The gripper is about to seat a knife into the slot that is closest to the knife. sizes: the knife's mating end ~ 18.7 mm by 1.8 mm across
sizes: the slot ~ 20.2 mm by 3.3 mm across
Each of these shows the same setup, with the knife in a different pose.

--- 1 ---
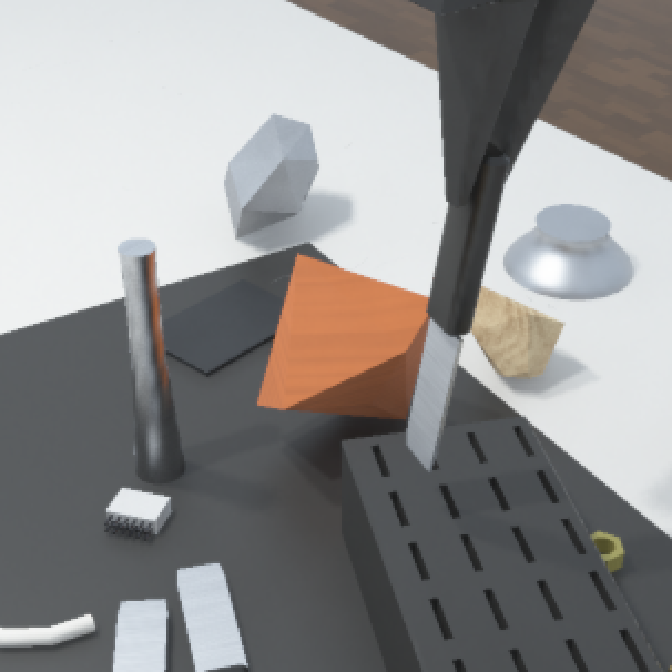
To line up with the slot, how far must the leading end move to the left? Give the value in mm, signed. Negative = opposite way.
6.5
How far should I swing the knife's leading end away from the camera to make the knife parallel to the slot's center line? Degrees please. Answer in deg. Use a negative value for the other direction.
1
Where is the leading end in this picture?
(418, 457)
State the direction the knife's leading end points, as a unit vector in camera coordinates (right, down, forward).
[-0.18, 0.79, 0.59]

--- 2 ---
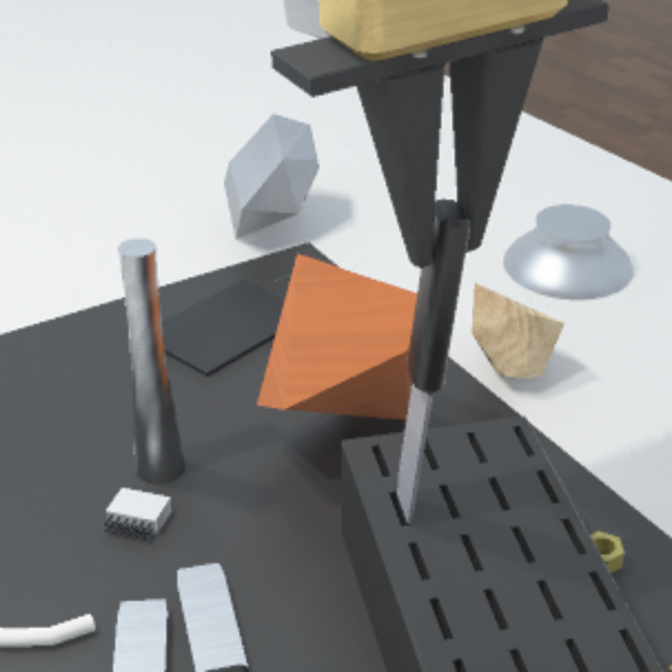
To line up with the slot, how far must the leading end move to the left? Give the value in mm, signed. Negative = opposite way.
1.7
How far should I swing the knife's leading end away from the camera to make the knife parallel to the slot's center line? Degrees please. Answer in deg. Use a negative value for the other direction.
1
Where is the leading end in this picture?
(403, 508)
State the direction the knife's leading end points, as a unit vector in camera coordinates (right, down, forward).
[-0.14, 0.80, 0.58]

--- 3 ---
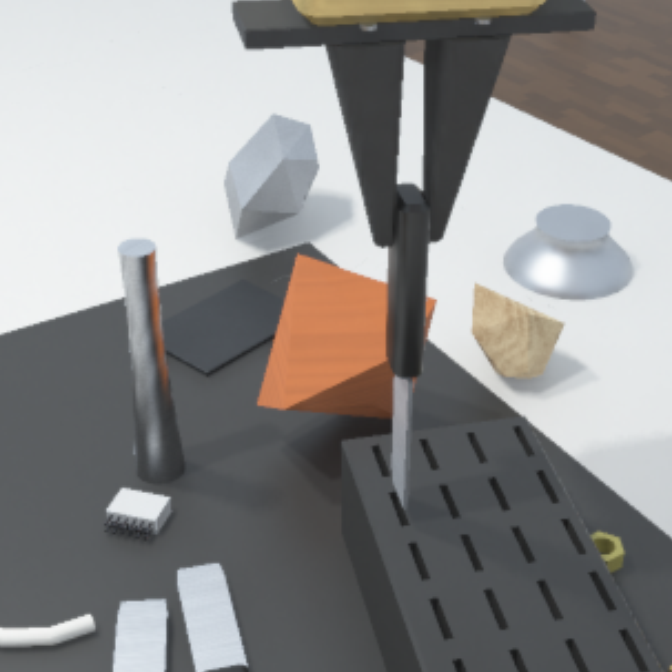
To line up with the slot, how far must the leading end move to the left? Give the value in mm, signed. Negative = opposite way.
0.0
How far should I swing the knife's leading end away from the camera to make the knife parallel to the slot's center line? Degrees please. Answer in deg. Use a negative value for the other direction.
0
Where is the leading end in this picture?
(399, 495)
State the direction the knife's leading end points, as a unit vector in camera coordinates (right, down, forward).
[-0.05, 0.79, 0.61]
